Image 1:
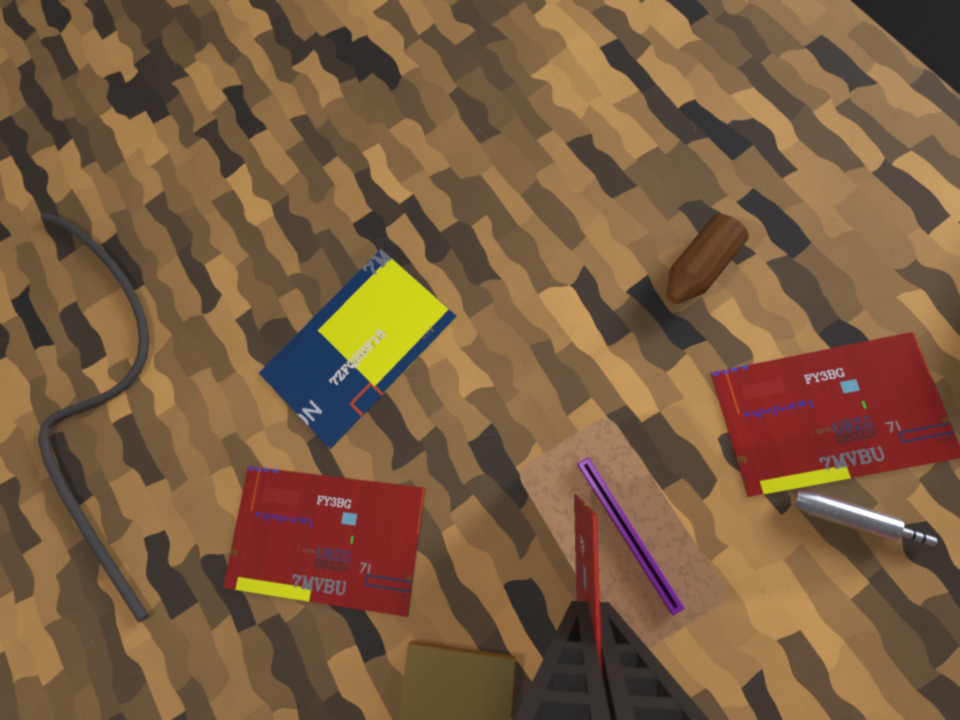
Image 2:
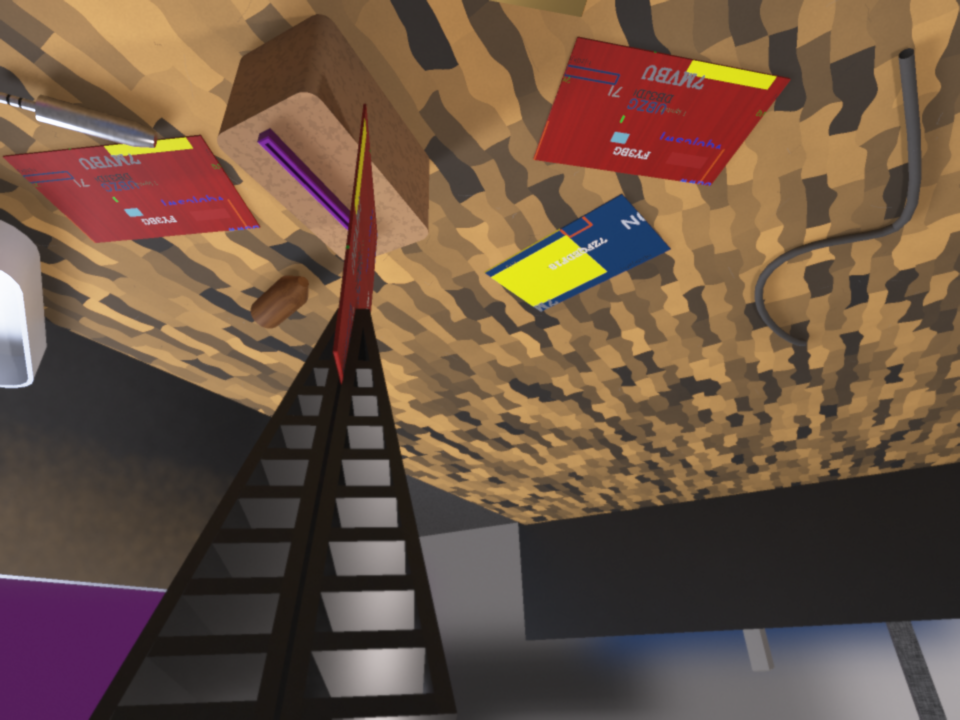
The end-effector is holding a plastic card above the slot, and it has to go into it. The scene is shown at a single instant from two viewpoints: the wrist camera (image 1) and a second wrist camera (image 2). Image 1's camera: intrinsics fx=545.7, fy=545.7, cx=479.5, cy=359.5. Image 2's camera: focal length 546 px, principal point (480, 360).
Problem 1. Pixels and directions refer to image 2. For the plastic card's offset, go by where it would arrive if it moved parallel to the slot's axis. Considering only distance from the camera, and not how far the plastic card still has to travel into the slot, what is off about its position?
It is too close to the camera
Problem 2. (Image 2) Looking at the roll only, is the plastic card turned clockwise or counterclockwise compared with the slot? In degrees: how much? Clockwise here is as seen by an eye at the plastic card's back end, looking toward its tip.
Clockwise, 31 deg
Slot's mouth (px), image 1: (629, 533)
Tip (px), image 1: (577, 575)
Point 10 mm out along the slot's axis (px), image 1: (633, 535)
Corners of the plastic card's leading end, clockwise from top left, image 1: (573, 498), (576, 498), (580, 658), (577, 658)
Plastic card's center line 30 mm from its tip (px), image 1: (582, 596)
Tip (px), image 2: (371, 176)
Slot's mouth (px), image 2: (323, 200)
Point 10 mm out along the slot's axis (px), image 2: (320, 221)
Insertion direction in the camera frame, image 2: [-0.03, -0.88, 0.48]
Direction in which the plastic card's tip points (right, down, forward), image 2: [-0.03, -0.86, 0.52]
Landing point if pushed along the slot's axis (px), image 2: (371, 172)
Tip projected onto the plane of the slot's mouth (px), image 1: (576, 574)
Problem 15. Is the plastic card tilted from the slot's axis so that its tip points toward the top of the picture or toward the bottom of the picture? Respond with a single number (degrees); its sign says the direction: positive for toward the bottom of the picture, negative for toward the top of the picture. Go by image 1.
-2
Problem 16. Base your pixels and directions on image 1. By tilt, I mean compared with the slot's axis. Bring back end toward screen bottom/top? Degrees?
Toward screen top, 2°
